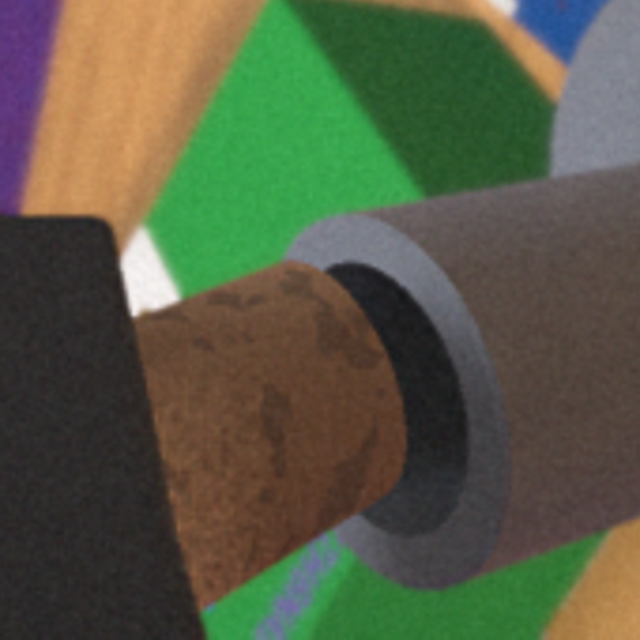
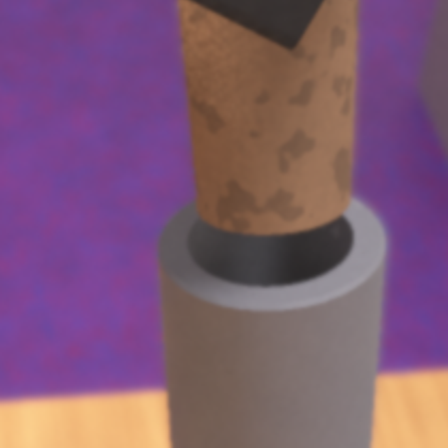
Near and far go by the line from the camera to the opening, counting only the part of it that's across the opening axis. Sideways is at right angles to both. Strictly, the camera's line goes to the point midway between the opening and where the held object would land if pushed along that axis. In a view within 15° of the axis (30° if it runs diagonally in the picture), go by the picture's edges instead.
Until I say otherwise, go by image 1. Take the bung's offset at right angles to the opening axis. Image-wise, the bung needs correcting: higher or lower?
Lower
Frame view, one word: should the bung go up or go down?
down
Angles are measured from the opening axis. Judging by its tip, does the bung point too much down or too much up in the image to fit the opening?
up
